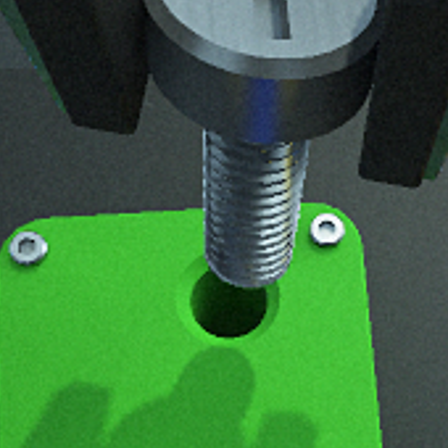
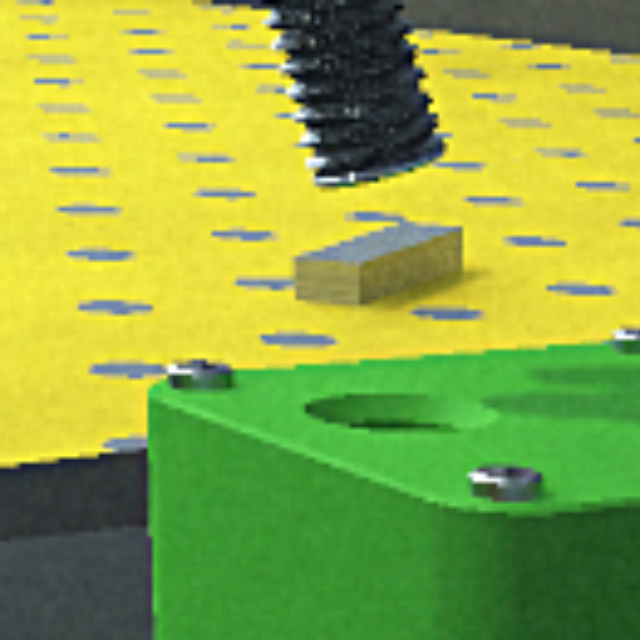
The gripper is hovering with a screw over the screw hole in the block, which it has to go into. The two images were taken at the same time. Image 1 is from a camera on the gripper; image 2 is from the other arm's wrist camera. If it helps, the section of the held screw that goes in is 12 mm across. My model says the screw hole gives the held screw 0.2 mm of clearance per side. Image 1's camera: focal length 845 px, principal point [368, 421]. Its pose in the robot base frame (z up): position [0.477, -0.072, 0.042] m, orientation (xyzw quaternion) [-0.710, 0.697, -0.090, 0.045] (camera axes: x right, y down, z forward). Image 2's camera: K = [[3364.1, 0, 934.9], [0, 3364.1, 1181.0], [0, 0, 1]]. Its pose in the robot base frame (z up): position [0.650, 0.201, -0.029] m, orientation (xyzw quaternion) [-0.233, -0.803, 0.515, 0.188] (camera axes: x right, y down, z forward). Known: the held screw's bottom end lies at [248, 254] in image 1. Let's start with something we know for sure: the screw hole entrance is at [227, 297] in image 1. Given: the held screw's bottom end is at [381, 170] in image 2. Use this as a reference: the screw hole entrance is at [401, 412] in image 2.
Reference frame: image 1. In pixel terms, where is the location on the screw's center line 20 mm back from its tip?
[255, 147]

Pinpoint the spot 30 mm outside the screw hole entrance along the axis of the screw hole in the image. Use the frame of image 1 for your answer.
[203, 215]

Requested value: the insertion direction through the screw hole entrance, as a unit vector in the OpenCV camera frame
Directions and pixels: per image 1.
[-0.07, 0.19, 0.98]

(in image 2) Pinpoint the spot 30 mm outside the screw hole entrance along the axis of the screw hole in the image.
[400, 38]

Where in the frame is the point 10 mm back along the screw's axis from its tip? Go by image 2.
[346, 47]

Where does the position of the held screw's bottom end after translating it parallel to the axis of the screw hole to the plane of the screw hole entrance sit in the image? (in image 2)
[382, 401]

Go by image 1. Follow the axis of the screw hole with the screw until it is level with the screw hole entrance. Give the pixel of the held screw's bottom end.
[257, 300]

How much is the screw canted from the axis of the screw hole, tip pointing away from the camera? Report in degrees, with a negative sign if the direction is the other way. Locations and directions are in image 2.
1

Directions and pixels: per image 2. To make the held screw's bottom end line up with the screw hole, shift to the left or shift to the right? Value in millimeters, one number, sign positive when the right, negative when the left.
1.6

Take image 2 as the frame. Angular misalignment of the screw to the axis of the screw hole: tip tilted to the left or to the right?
right

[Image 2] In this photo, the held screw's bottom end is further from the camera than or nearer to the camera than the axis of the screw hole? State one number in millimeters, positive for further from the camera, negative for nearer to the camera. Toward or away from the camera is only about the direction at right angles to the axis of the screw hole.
4.4

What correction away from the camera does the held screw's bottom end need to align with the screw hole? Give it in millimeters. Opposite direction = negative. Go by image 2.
-4.4

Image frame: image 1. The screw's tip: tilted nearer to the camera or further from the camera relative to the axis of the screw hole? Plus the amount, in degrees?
13° nearer

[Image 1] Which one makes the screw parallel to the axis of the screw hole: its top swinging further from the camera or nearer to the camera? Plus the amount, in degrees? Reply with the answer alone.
13° nearer
